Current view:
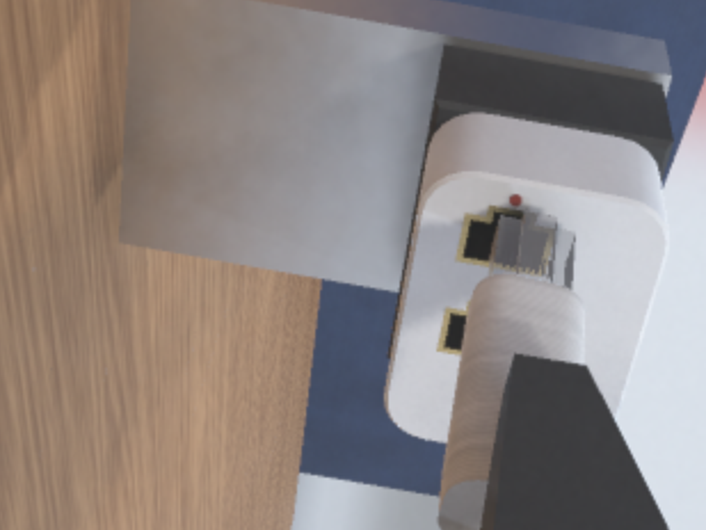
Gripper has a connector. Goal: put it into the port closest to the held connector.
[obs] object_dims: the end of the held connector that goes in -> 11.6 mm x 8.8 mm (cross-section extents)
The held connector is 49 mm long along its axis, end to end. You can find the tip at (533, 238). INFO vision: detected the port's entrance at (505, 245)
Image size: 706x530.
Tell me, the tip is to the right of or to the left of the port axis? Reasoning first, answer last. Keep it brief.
Tip at (533, 238), port at (505, 245)
Gap along the axis ≈ 2.4 mm
Pushed straight in, it lands at (533, 229)
Its miss has a component of 27.8 px to the right
Scale that way ≈ 6.46 px/mm
Offset = 27.8 / 6.46 = 4.3 mm
So: right
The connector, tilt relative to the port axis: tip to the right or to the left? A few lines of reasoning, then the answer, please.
Tip at (533, 238)
20 mm back along its center line: (523, 336)
If it were straight, that would be at (532, 324)
The difference has a component of 8.5 px to the left
At about 7.27 px/mm, that's 8.5 / 7.27 = 1.2 mm
Its rear end leans asin(1.2 / 20) = 3° that way, so its tip points to the right
So: right
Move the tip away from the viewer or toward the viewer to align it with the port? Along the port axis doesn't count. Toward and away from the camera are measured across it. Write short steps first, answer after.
Tip at (533, 238), port at (505, 245)
Gap along the axis ≈ 2.4 mm
Pushed straight in, it lands at (533, 229)
Its miss has a component of 16.9 px toward the viewer
Scale that way ≈ 5.32 px/mm
Offset = 16.9 / 5.32 = 3.2 mm
So: away
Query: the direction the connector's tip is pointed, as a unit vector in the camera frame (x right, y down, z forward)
[0.12, -0.53, 0.84]
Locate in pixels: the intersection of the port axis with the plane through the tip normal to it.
(504, 254)
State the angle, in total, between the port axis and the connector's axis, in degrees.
7°
